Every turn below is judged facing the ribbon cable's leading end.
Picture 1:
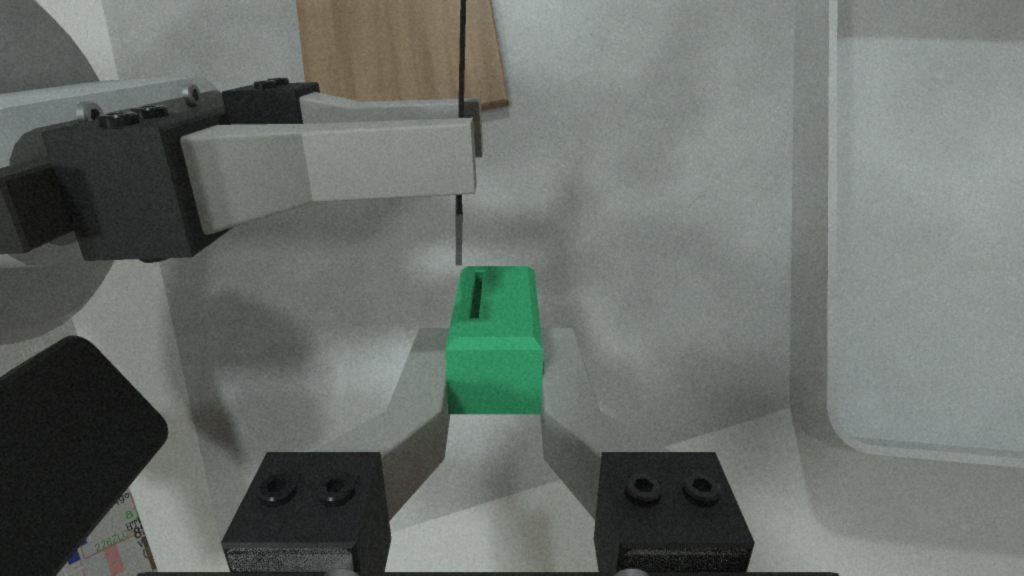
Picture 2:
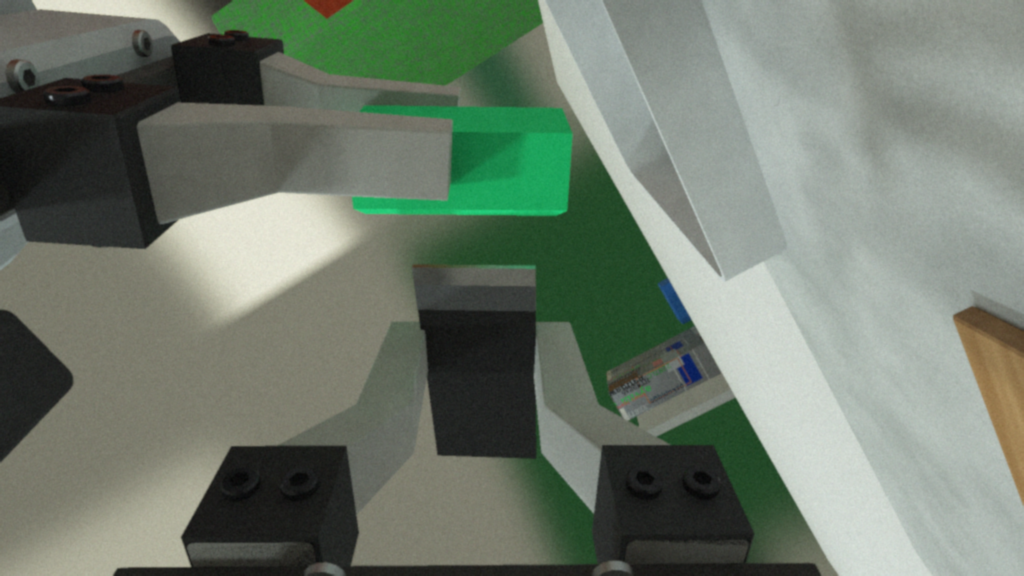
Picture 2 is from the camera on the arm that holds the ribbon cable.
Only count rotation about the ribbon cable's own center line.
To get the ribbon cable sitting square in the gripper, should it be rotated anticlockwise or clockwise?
anticlockwise
